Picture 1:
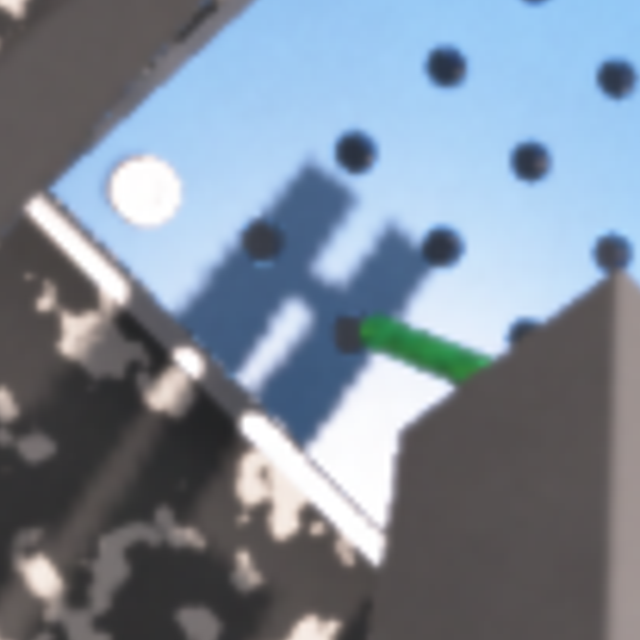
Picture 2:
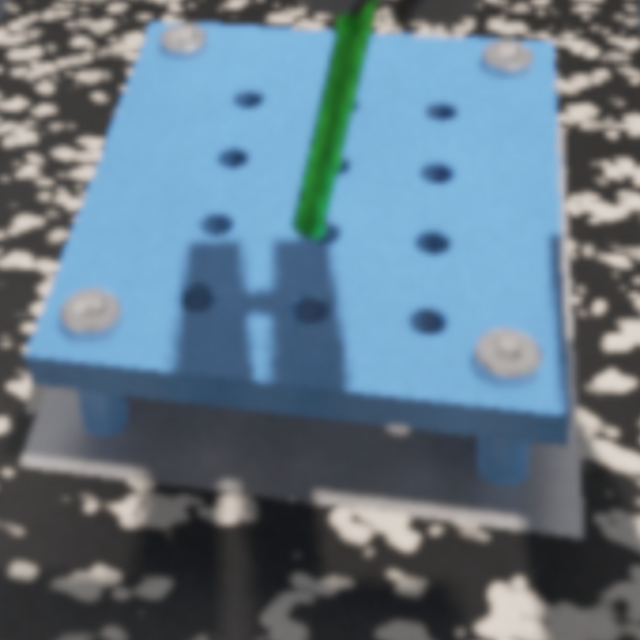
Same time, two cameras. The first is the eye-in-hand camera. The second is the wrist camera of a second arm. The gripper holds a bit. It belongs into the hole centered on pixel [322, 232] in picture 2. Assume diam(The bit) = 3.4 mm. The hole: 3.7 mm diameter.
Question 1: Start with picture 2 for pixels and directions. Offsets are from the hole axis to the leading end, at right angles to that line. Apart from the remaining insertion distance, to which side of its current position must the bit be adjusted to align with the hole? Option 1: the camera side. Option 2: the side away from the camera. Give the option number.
2

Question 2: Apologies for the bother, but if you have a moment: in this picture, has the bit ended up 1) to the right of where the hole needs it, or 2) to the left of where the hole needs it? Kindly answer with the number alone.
2

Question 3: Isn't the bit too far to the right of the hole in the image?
No

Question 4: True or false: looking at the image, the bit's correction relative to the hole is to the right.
True

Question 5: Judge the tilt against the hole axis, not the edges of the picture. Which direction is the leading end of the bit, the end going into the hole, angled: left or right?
left

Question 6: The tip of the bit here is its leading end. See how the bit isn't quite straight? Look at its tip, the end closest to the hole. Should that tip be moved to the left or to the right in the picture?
Right

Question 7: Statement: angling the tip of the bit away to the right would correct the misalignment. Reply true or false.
true
